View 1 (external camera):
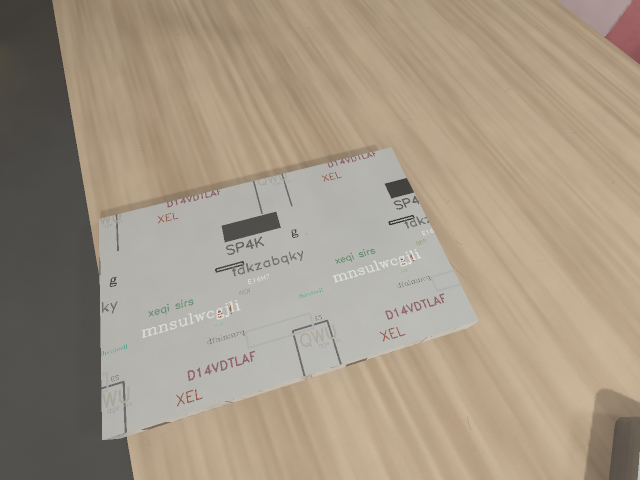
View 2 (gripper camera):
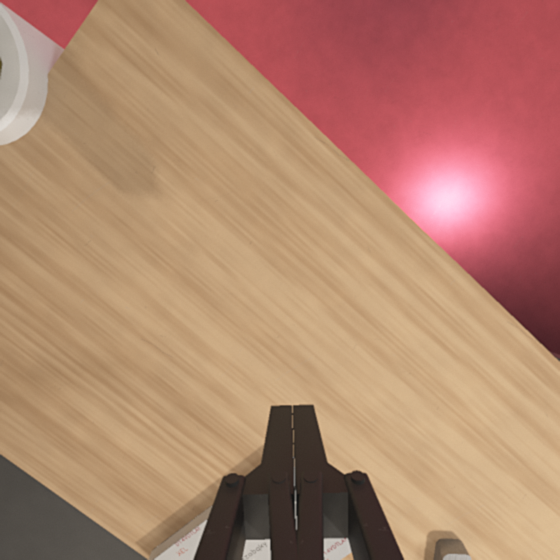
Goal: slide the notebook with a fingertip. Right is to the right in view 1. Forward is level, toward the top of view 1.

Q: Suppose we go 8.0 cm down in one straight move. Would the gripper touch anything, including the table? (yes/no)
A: no
